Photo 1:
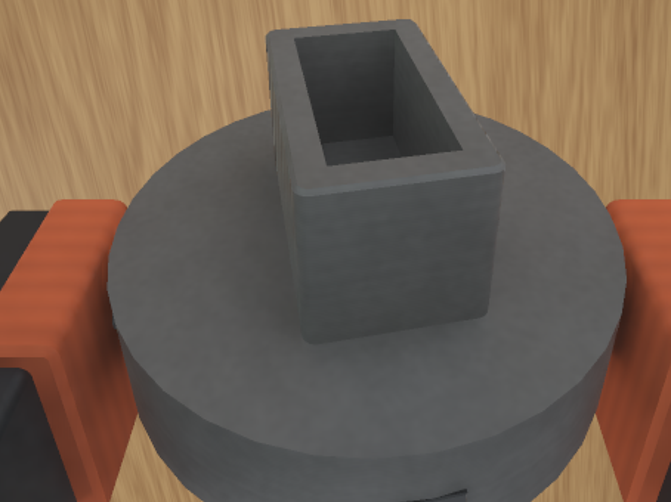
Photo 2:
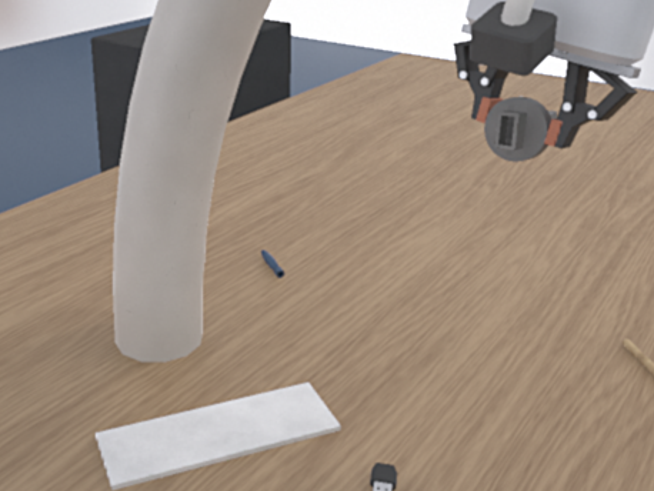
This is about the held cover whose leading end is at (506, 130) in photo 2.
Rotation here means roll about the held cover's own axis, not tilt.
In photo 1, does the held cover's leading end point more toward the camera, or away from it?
Toward
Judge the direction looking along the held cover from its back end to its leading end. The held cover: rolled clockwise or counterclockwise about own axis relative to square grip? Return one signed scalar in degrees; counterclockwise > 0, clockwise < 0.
-11
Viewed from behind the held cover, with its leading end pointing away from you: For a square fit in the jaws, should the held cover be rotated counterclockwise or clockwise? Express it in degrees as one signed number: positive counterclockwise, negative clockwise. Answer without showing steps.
11
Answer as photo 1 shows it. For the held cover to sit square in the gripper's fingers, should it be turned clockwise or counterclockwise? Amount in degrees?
Clockwise, 11°
